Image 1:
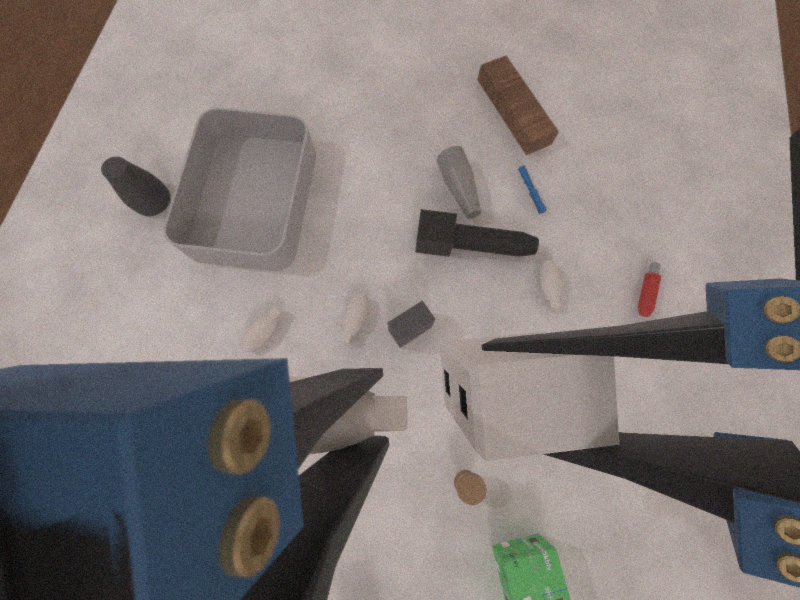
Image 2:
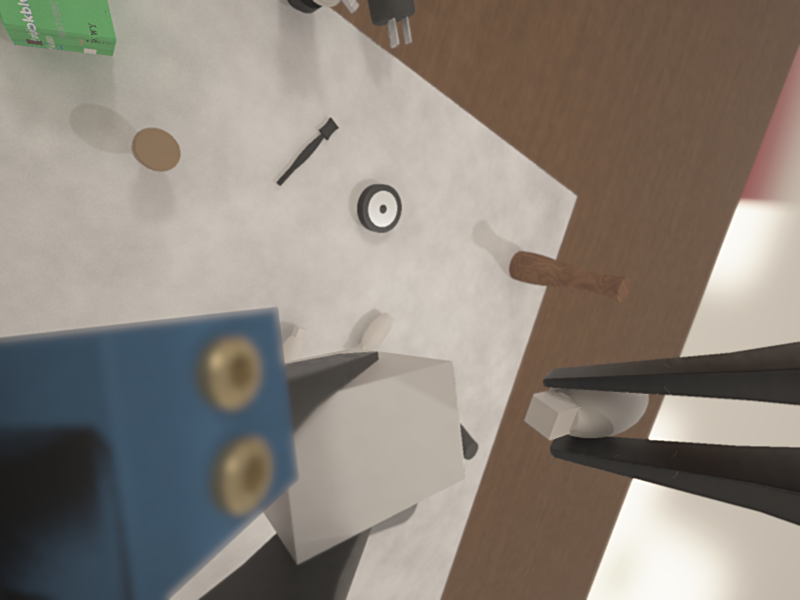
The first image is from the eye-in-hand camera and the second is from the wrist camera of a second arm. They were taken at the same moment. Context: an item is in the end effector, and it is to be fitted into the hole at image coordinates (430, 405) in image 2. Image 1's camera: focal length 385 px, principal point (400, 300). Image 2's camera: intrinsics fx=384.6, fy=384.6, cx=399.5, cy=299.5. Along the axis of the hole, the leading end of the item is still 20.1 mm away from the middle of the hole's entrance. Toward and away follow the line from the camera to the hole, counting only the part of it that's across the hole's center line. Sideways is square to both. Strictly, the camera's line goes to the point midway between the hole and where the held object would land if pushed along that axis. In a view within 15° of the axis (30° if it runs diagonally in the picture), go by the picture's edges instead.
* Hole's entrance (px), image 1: (463, 401)
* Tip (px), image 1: (405, 413)
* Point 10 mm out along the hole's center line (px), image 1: (432, 405)
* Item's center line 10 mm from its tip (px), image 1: (368, 414)
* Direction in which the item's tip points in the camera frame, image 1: [1.00, 0.02, 0.08]
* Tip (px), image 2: (540, 417)
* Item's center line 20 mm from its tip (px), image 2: (584, 404)
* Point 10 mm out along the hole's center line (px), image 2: (457, 396)
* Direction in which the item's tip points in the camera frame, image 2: [-0.82, 0.00, -0.57]
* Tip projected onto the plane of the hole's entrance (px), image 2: (486, 442)
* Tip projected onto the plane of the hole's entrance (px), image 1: (479, 405)

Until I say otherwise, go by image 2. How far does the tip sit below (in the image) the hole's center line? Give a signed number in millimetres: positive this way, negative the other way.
+12

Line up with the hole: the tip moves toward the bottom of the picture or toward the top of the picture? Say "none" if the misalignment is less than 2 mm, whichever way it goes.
Up

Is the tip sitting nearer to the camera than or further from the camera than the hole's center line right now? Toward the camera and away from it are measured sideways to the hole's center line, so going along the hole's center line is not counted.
Nearer

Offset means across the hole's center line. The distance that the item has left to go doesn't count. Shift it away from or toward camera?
Away

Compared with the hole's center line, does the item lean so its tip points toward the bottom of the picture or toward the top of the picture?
Up

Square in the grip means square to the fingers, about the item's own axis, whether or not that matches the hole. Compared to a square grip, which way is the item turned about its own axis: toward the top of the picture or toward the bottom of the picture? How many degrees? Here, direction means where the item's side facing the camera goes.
24° down

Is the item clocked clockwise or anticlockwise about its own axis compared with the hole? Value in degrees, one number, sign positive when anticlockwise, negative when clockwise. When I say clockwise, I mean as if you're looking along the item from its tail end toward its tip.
+23

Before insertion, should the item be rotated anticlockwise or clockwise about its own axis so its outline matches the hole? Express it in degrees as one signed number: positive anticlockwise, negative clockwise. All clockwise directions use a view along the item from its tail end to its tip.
-23

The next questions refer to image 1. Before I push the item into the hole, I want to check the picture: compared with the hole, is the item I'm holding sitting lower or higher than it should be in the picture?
lower

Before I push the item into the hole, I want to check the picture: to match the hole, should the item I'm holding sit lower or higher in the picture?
higher
